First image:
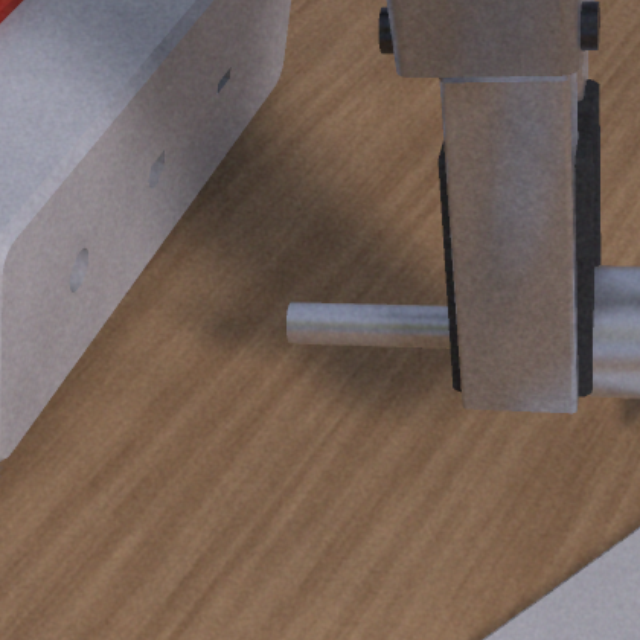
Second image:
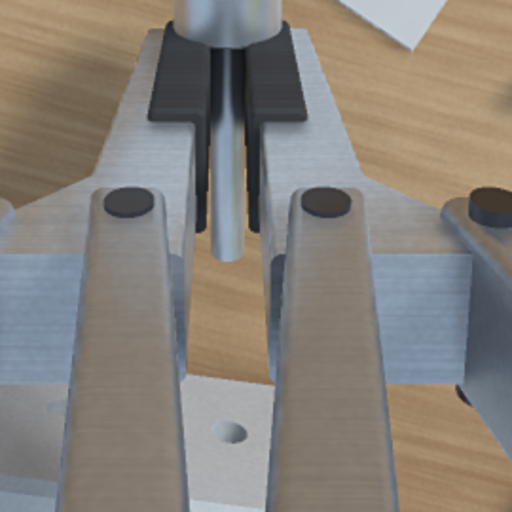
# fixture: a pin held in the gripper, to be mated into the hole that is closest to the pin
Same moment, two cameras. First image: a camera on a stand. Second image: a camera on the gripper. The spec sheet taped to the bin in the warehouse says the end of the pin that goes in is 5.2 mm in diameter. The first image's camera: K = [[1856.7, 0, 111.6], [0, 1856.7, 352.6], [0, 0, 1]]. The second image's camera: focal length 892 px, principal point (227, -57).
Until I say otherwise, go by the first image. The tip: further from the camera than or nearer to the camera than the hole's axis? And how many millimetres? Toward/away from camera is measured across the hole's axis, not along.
4.3 mm further

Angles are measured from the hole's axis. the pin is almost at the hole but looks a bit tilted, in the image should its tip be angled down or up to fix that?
its tip should be angled up.

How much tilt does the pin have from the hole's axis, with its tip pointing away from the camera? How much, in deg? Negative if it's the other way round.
1
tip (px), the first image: (290, 322)
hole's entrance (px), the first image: (79, 270)
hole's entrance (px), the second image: (229, 431)
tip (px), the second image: (227, 251)
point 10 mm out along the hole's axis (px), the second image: (238, 368)
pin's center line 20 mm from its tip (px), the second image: (227, 133)
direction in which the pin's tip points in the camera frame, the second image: [0.00, 0.97, 0.24]
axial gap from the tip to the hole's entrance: 27.2 mm
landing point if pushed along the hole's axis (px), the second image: (202, 422)
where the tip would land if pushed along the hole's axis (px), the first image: (92, 263)

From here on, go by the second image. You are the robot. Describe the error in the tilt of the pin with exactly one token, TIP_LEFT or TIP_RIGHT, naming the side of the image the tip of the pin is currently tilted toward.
TIP_RIGHT

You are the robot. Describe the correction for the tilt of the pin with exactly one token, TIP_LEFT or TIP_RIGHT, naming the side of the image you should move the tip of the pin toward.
TIP_LEFT
